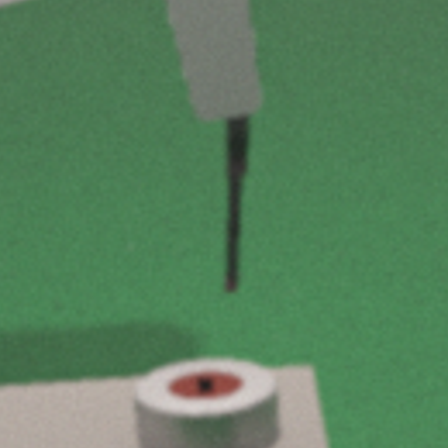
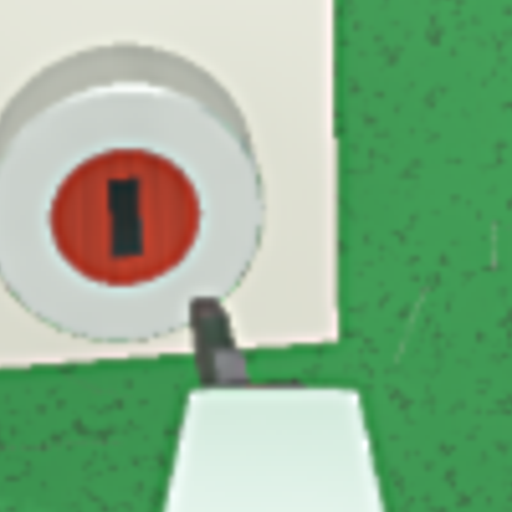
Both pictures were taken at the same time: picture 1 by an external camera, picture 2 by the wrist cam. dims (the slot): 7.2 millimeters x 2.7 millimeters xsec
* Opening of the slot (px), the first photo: (205, 385)
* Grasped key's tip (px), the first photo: (231, 290)
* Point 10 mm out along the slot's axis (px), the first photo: (201, 327)
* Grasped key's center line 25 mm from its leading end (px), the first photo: (236, 142)
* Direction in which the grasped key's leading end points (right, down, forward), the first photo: [-0.04, 0.92, 0.38]
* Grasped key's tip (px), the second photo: (203, 308)
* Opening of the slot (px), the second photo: (125, 217)
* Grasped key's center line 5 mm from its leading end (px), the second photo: (215, 345)
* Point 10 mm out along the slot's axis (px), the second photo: (131, 275)
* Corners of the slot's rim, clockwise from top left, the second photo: (107, 179), (140, 176), (143, 256), (110, 258)
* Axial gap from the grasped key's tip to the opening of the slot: 16.0 mm
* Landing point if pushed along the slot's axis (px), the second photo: (186, 213)
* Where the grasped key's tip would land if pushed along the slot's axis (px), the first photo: (236, 383)
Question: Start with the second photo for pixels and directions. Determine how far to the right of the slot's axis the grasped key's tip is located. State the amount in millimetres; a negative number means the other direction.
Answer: 5.1
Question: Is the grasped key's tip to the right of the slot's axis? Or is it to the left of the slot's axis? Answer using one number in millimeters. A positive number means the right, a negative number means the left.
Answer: 5.1
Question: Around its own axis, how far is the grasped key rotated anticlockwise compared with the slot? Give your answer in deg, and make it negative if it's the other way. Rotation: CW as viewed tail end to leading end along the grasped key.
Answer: -1
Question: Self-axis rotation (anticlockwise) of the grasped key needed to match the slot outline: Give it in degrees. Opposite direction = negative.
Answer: 1
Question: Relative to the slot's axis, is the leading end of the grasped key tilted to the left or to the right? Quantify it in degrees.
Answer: Left, 5 deg
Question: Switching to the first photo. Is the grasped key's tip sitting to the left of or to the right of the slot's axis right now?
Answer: Right
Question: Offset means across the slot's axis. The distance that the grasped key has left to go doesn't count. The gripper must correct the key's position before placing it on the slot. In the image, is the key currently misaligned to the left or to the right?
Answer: To the right
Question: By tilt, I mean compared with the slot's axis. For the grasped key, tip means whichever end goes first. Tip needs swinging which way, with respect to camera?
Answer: Toward the camera.
